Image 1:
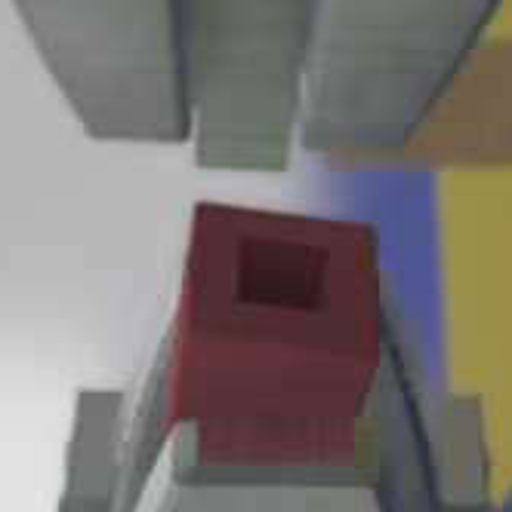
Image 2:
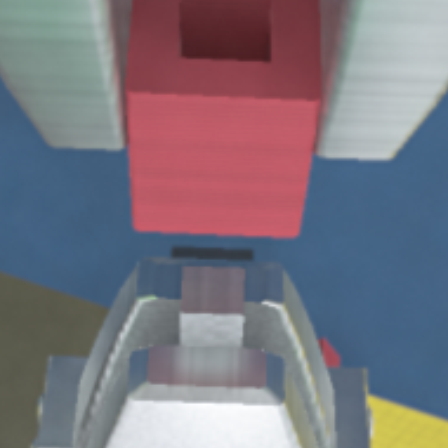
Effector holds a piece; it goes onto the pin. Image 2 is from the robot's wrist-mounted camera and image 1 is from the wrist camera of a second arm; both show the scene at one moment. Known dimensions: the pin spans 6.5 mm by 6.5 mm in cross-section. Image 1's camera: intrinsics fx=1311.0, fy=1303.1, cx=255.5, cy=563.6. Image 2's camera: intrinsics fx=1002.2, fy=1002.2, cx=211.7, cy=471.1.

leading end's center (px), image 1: (285, 274)
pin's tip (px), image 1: (242, 141)
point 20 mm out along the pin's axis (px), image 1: (233, 341)
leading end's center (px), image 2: (217, 172)
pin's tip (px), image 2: (213, 290)
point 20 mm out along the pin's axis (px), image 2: (219, 131)
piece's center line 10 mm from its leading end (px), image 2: (222, 90)
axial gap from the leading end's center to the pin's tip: 12.3 mm
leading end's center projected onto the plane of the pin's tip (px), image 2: (214, 263)
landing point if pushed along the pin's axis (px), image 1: (296, 144)
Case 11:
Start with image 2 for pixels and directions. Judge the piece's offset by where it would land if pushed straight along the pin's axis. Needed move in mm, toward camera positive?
3.8 mm
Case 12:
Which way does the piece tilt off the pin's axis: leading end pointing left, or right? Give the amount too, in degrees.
1 deg left
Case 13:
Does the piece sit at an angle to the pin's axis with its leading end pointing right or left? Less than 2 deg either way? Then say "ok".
ok
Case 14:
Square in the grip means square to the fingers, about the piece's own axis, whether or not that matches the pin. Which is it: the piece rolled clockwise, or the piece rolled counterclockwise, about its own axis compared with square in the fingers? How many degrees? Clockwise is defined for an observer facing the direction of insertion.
0 deg
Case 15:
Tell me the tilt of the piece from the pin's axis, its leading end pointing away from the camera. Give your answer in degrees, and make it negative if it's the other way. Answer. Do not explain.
+6
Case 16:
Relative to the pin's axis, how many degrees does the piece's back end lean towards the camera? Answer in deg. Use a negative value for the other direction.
+6
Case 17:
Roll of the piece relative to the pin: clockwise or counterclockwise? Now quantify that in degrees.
0 deg
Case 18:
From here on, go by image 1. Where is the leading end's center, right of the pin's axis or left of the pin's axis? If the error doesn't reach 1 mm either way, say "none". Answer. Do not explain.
right
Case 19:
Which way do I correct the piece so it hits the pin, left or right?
left
